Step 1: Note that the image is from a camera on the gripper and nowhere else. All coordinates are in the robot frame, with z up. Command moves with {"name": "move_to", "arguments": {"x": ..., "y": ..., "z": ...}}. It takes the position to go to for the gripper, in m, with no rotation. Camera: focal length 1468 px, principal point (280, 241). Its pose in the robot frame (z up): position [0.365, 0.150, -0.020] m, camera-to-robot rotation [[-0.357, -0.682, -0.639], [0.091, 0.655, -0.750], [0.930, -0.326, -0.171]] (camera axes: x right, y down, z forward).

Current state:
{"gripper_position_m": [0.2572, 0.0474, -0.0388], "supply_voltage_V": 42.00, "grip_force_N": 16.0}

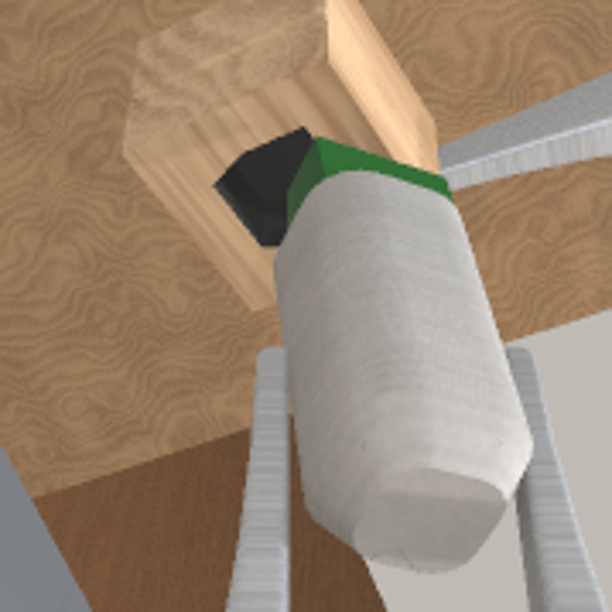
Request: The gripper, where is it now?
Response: [0.2572, 0.0474, -0.0388]

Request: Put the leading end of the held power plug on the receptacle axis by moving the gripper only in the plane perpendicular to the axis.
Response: {"name": "move_to", "arguments": {"x": 0.2573, "y": 0.0465, "z": -0.0473}}
